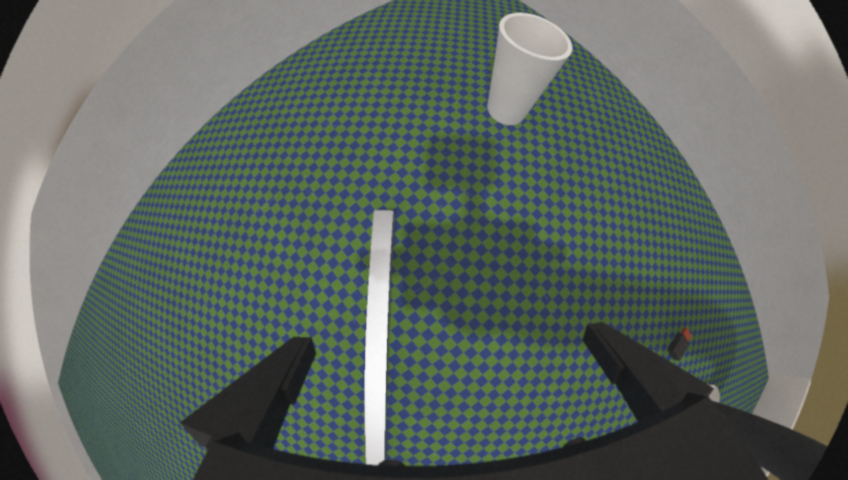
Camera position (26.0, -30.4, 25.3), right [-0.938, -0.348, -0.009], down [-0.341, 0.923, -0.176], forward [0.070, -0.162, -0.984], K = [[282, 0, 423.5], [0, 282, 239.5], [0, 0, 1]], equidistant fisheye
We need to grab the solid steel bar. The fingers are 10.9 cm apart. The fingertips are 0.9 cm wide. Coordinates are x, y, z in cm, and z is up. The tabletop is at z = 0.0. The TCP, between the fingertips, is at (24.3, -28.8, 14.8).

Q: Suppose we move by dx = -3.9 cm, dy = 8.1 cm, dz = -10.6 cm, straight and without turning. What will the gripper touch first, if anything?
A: Nothing

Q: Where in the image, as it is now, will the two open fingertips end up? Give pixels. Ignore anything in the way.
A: (382, 426) and (517, 418)
